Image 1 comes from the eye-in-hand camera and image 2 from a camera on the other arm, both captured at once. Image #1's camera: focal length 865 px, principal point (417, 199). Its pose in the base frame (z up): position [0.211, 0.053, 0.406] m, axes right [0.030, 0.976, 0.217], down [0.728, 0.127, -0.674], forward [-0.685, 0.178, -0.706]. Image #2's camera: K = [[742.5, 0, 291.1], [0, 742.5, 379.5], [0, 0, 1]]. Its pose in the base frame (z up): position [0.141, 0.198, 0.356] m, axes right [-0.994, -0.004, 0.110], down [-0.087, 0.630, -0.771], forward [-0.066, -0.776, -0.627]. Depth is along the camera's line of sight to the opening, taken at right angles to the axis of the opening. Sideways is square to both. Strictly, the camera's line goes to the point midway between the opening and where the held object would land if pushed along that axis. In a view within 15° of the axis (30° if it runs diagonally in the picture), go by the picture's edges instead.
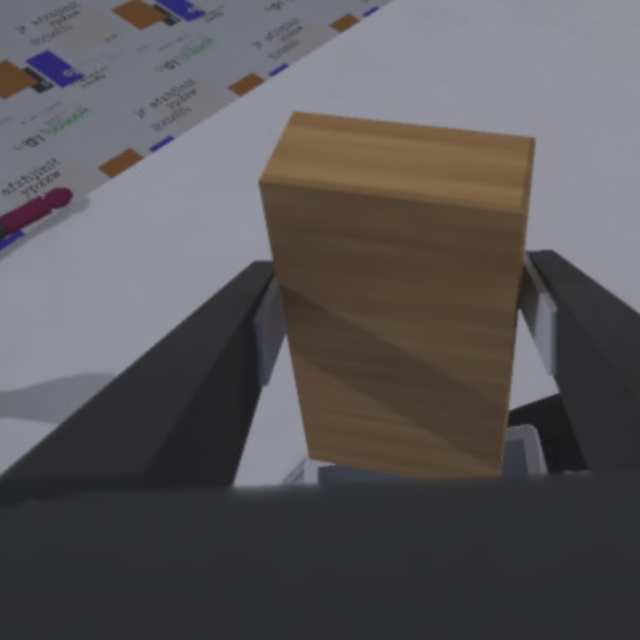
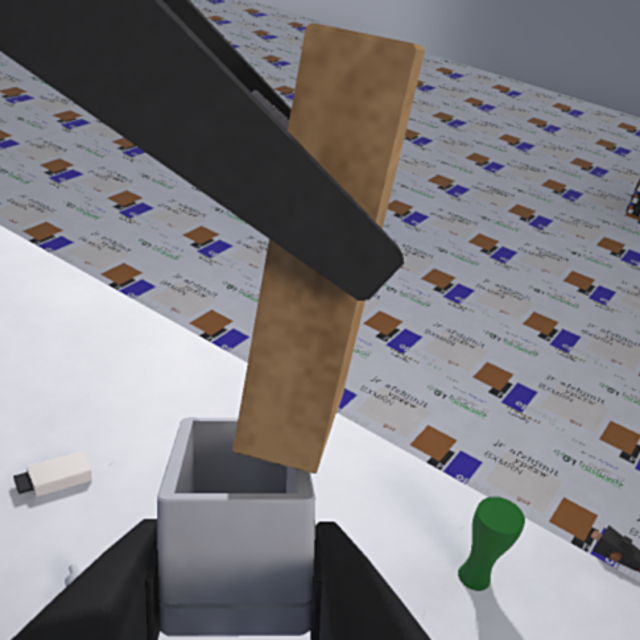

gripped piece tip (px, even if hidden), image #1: (410, 440)
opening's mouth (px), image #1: (422, 507)
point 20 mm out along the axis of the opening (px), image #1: (398, 469)
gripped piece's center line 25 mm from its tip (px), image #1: (407, 362)
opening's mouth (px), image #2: (239, 452)
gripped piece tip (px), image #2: (293, 421)
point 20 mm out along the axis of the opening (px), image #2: (239, 356)
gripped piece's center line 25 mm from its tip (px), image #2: (317, 306)
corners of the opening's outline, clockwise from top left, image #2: (192, 420), (288, 421), (298, 493), (174, 493)
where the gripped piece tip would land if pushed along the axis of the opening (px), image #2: (292, 452)
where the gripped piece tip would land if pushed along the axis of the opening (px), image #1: (417, 453)

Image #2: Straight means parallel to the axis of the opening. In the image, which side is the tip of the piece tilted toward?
Left

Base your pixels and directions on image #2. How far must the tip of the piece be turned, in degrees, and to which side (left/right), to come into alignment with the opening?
9 degrees, right

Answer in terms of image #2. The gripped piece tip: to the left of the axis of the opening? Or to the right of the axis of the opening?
right

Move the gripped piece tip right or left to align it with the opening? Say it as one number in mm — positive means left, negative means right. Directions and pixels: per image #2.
10.9

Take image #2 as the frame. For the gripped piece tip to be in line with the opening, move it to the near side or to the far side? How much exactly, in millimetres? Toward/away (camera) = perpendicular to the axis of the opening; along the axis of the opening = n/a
0.5 mm to the near side

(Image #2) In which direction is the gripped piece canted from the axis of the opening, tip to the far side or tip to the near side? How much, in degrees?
12 deg to the far side

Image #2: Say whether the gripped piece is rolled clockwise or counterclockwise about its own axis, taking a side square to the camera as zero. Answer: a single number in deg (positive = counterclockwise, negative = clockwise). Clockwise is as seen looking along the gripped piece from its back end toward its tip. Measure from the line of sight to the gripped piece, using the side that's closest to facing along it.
-6

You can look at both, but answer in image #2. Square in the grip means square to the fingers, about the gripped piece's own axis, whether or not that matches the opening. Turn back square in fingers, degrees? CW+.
-13°

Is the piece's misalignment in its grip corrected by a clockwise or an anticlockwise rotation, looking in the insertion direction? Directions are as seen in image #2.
Anticlockwise

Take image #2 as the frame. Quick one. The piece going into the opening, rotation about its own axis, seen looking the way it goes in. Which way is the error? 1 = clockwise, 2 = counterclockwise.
1
